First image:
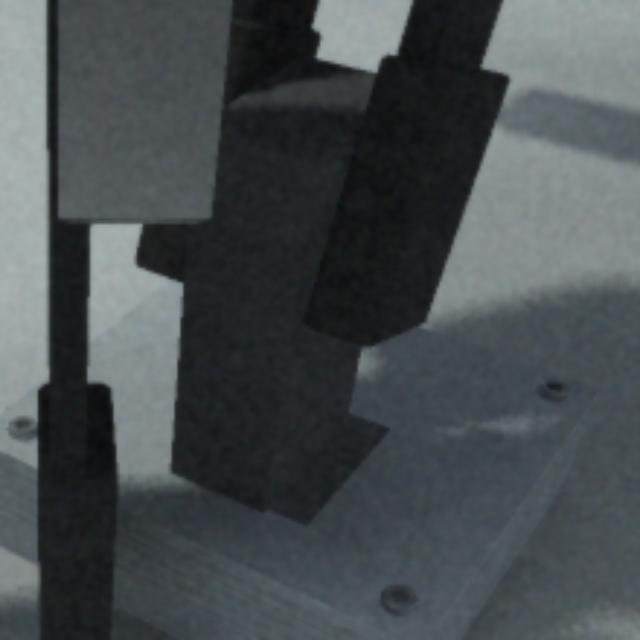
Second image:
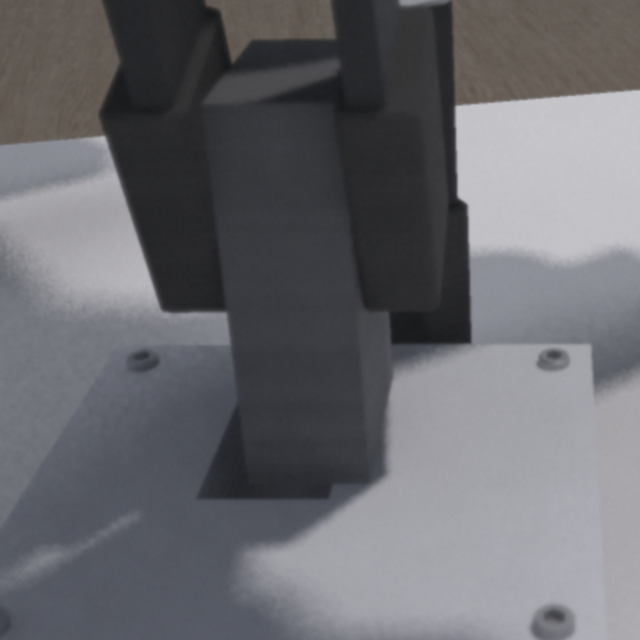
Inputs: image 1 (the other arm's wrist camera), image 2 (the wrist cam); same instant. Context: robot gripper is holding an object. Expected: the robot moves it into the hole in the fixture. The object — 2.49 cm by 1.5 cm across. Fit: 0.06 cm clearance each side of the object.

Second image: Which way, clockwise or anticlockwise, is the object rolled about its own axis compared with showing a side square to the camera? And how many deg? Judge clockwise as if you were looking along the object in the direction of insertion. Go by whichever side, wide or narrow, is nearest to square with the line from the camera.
12° clockwise
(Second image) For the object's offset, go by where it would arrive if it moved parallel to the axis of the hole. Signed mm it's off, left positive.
-5.6 mm
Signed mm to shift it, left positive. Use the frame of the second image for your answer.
5.6 mm
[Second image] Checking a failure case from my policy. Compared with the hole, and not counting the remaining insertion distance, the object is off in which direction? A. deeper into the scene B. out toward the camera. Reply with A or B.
A
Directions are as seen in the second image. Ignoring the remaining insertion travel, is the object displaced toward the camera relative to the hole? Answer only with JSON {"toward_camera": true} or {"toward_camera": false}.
{"toward_camera": false}
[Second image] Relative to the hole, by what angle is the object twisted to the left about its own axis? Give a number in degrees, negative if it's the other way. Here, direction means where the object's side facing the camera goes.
0
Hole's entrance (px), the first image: [299, 454]
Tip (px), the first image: [260, 447]
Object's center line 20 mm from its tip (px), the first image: [277, 328]
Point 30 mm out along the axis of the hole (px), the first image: [331, 266]
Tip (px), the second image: [325, 428]
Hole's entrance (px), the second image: [283, 438]
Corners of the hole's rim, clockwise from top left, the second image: [244, 385], [359, 385], [328, 499], [195, 499]
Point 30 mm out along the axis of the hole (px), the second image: [260, 230]
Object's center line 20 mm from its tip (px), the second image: [313, 294]
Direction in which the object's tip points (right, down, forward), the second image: [0.00, 0.91, 0.41]
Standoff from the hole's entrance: 0.1 mm
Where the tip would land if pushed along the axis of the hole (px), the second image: [325, 429]
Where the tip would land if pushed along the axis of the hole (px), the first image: [260, 448]
